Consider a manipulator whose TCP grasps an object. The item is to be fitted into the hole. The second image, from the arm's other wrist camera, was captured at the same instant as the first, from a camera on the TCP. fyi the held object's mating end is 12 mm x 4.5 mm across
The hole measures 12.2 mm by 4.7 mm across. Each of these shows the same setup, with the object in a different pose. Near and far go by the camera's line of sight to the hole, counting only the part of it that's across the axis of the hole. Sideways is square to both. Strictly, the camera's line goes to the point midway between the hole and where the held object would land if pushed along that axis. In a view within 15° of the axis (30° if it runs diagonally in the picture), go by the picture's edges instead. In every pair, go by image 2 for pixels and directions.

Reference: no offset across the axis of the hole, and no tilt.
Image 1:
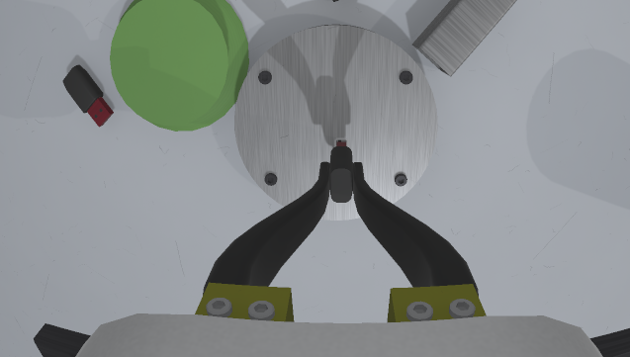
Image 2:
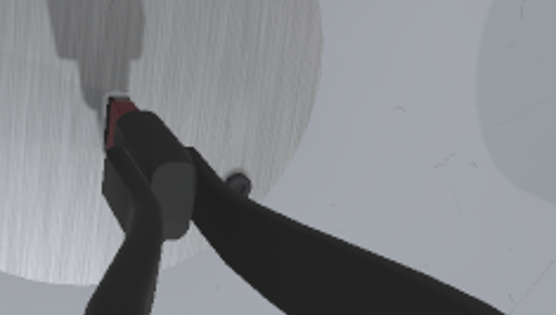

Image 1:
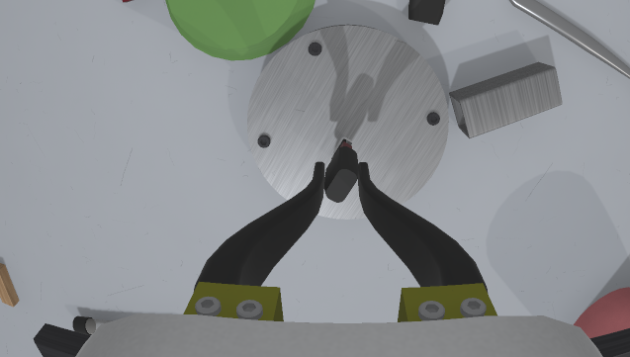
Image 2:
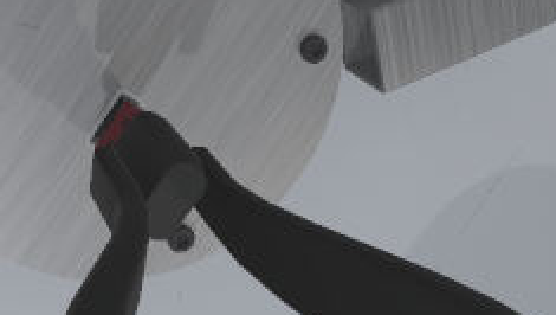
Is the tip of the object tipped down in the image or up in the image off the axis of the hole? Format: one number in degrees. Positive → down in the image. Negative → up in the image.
0
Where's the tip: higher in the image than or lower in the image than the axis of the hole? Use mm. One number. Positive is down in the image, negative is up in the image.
0.0
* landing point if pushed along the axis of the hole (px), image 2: [114, 122]
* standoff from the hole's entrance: 3.8 mm

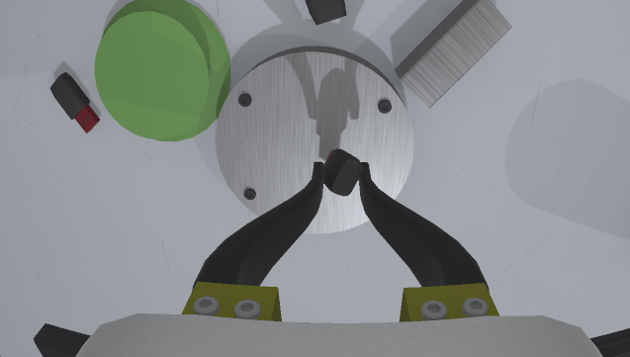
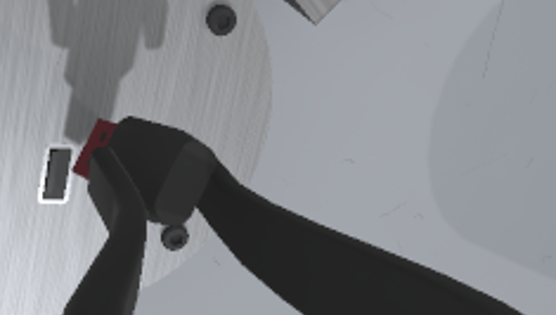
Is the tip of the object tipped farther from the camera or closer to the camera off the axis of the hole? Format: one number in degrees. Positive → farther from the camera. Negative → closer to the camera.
+10
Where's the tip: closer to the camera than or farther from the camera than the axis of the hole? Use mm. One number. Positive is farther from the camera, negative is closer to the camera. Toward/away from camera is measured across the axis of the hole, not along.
-4.3
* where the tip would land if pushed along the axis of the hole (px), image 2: [88, 140]
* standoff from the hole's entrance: 3.8 mm

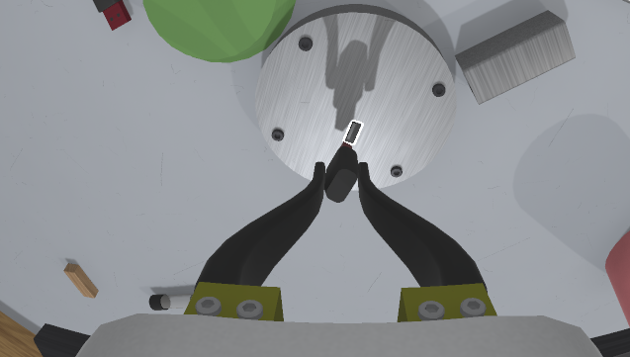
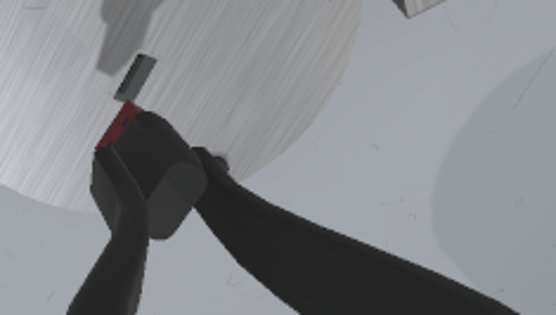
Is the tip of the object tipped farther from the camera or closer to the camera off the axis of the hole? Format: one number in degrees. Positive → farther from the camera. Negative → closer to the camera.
+13
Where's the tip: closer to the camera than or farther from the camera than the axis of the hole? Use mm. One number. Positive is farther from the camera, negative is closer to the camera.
+2.0
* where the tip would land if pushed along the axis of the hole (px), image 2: [109, 96]
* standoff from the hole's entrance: 12.0 mm
